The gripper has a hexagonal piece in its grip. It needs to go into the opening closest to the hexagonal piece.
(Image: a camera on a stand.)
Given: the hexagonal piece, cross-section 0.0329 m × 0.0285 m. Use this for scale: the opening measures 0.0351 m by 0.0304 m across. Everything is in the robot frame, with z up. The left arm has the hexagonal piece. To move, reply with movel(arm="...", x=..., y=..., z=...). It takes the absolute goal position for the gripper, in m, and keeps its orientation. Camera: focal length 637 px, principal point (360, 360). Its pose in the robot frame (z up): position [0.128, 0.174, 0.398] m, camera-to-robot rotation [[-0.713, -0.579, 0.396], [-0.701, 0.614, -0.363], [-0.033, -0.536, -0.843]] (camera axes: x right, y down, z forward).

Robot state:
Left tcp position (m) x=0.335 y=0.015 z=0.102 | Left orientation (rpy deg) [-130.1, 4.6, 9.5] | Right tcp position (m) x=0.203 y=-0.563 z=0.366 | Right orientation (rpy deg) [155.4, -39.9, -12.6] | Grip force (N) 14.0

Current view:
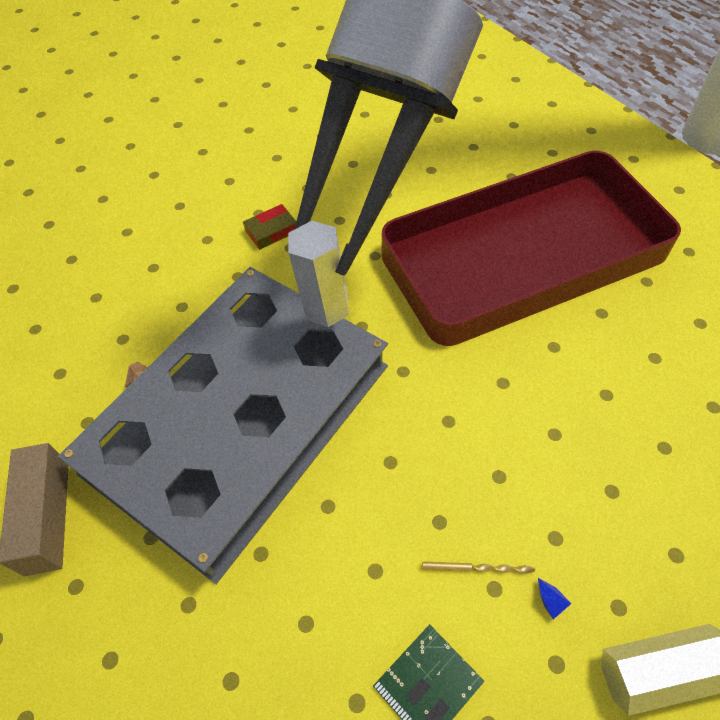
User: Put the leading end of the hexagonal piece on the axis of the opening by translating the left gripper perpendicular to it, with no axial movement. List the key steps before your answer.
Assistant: Now at x=0.335 y=0.015 z=0.102
Move by x=-0.004 y=0.015 z=0.000
x: 0.335 - 0.004 = 0.331
y: 0.015 + 0.015 = 0.030
z: 0.102 + 0.000 = 0.102
So: movel(arm="left", x=0.331, y=0.030, z=0.102)
